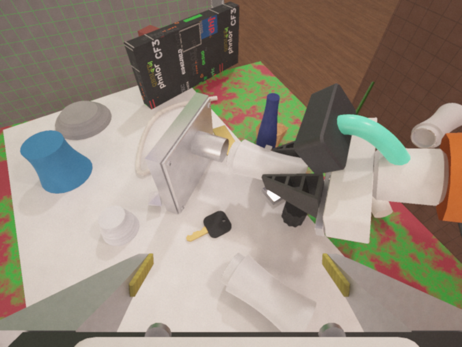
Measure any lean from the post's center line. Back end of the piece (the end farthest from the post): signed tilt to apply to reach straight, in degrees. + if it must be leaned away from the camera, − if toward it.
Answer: 4°
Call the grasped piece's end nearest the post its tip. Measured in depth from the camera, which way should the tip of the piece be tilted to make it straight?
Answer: Toward the camera
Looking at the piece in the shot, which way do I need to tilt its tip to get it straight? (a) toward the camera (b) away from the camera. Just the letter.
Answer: a
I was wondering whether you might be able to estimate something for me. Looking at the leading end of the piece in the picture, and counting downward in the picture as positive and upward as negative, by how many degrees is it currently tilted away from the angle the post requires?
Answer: -2°
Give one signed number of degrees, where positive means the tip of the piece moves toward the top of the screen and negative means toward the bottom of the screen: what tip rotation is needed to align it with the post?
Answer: -2
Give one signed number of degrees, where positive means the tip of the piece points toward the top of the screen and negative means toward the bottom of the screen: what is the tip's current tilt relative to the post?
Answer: 2
